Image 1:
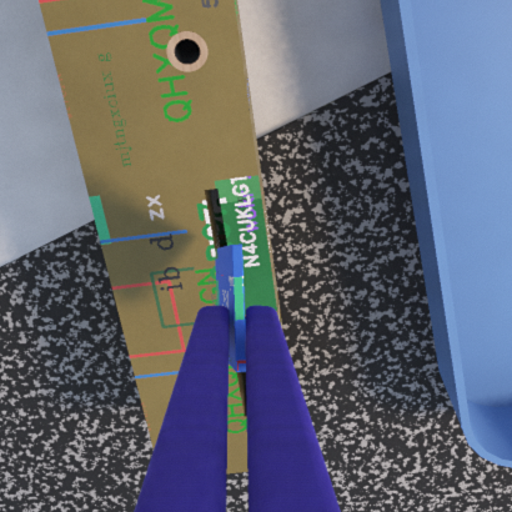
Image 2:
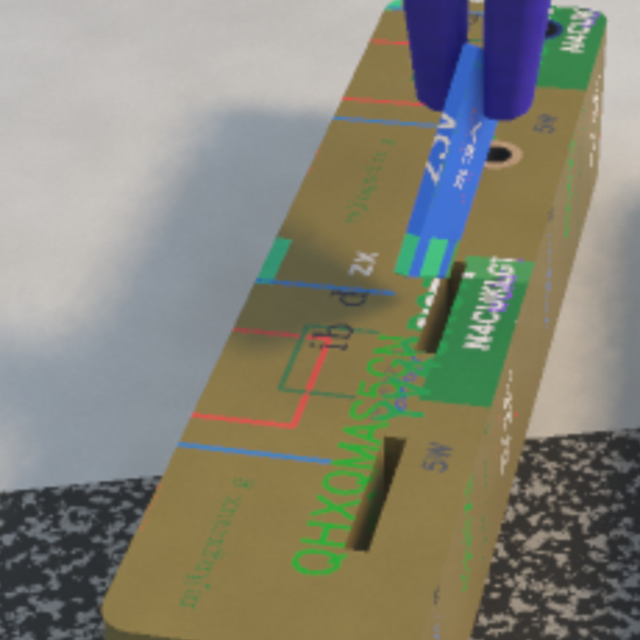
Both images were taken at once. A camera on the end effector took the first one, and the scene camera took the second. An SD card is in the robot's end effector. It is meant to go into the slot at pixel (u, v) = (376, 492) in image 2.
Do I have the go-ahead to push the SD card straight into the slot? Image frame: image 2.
Not yet. Tilt the SD card's back end 18 degrees left and 28 degrees towards the camera, pivoting on its leading end. Roll it 8 degrees counterclockwise, as seen from its back end. Shift the SD card 6.5 mm left and 34.8 mm towards the camera. Then slide it straight in.
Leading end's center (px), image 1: (221, 299)
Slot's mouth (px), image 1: (244, 381)
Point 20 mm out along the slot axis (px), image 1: (244, 436)
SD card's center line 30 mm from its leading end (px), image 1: (237, 306)
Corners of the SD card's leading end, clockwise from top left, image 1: (214, 249), (223, 248), (227, 351), (218, 351)
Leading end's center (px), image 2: (421, 276)
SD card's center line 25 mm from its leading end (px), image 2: (475, 103)
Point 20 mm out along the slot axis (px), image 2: (374, 369)
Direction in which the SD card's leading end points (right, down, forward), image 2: [-0.28, 0.93, 0.23]
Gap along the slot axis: 11.9 mm
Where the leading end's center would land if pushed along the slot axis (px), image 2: (421, 345)
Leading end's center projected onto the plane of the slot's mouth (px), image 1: (222, 272)

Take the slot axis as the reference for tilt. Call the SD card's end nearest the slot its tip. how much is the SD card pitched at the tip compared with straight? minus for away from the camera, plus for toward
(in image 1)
-32°

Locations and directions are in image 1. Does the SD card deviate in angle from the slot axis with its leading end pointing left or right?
Left
